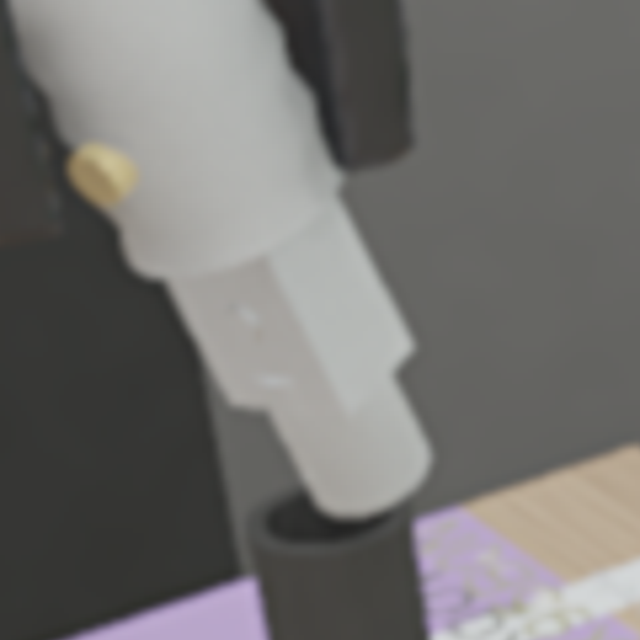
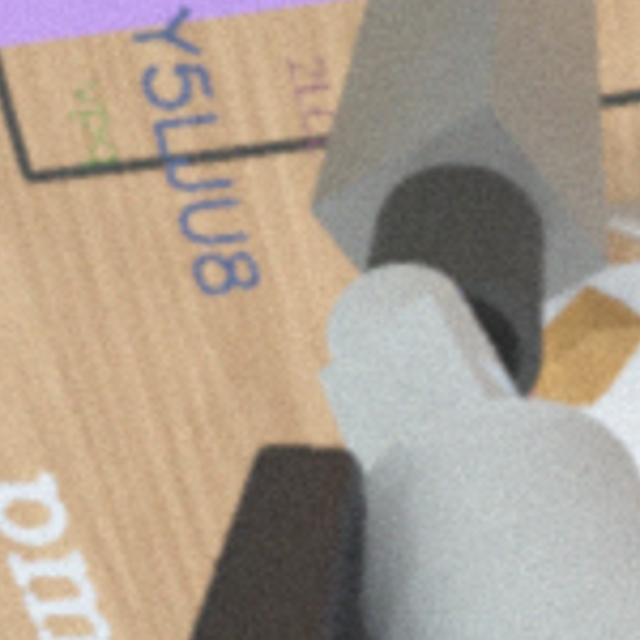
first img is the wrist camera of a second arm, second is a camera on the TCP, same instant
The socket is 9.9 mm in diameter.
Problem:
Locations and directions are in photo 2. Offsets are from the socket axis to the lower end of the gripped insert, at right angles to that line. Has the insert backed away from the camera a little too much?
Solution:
No
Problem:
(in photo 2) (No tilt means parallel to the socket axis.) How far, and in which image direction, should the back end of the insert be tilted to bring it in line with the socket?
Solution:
16° to the left
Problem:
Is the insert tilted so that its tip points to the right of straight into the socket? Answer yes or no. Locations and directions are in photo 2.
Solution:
no
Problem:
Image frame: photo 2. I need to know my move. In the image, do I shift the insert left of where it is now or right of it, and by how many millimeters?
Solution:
Right of it, 3 mm
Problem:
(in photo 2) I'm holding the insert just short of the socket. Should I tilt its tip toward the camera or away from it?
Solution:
Toward the camera.
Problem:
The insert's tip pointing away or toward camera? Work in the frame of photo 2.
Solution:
away
